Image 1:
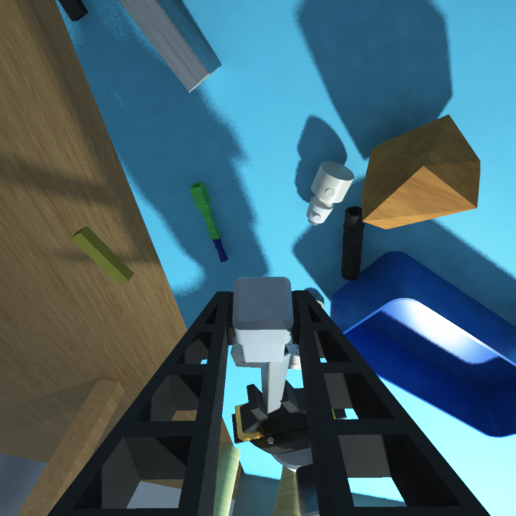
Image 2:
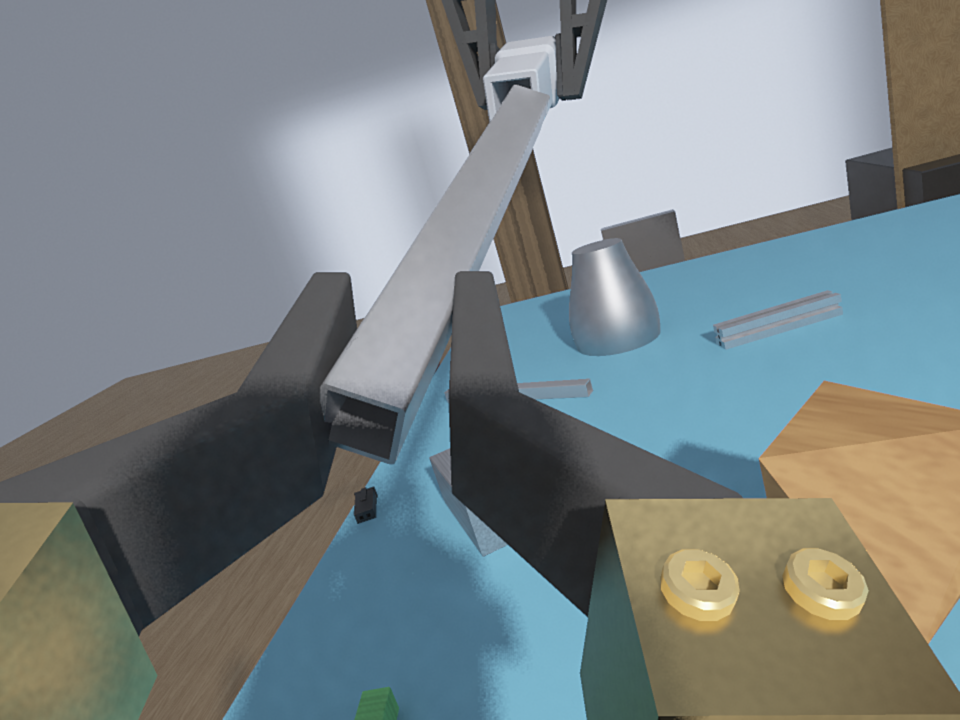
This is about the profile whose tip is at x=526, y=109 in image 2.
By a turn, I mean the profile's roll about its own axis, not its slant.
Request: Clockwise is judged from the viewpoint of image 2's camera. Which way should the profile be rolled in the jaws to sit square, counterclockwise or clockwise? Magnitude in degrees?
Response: 12.7° counterclockwise
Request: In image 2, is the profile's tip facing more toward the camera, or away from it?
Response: Away
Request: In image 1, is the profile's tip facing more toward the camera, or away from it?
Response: Toward
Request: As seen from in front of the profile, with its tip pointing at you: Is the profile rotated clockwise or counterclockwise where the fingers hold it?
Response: Counterclockwise
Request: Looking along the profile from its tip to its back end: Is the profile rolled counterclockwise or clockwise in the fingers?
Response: Counterclockwise
